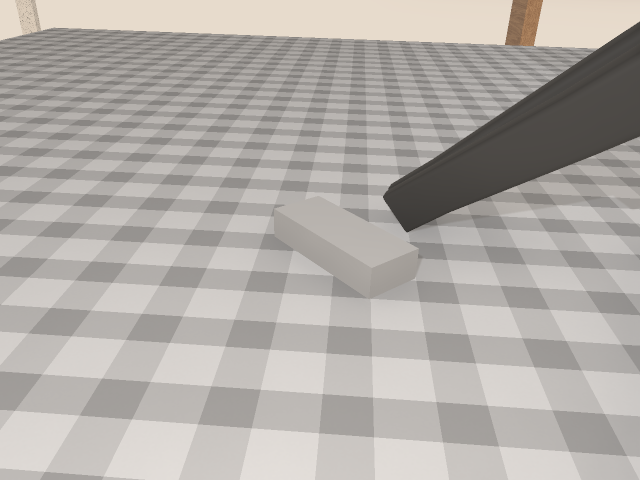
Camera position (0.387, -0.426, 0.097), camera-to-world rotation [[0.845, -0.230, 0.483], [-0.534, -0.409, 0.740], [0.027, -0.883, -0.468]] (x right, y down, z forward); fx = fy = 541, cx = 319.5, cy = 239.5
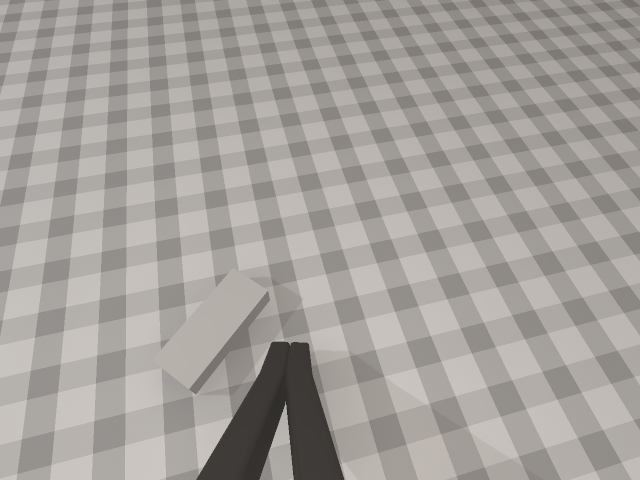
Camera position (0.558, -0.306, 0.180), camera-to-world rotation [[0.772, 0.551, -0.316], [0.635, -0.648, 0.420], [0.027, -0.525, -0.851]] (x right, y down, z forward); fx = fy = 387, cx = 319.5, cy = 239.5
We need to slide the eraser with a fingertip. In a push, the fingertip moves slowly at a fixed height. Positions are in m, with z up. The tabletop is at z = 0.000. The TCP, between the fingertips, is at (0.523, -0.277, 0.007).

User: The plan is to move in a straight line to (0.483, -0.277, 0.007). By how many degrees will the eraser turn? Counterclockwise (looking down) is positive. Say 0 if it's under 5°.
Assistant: 27

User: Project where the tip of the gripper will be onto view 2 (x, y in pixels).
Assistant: (226, 305)
